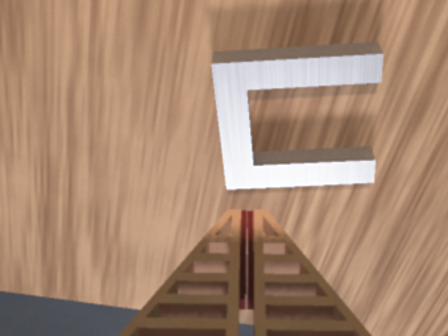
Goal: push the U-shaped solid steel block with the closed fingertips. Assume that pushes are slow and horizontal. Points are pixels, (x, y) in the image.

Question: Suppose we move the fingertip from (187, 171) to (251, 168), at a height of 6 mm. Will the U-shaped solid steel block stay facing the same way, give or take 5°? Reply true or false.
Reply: false
